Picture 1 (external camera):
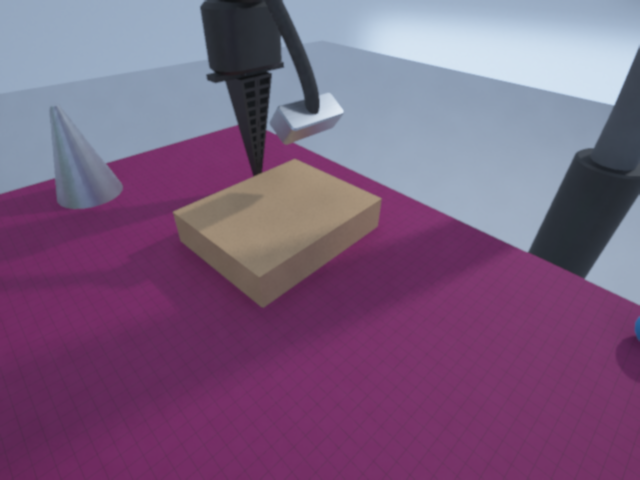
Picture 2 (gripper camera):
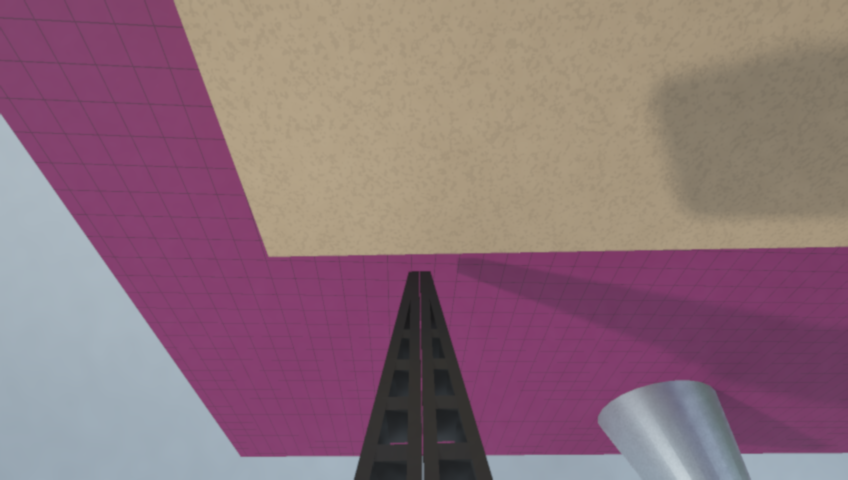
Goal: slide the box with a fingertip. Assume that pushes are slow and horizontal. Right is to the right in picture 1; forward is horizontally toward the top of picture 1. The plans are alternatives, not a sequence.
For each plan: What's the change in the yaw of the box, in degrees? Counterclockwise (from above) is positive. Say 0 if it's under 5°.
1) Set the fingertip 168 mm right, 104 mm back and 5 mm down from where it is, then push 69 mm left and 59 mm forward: 23
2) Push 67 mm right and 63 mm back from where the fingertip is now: -27
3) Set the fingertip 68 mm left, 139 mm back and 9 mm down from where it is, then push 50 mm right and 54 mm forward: -16
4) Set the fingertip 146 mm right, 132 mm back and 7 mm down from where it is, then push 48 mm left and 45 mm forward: 11
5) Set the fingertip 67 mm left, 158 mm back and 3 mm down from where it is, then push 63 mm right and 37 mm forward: 0
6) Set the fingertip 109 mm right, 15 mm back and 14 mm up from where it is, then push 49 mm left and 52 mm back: 0
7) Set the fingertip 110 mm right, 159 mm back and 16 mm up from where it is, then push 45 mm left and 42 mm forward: 0
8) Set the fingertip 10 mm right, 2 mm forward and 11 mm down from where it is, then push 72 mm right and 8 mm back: -21
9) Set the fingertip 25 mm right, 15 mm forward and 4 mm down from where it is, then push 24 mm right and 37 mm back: -12
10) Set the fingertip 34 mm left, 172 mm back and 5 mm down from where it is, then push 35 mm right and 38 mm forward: 0
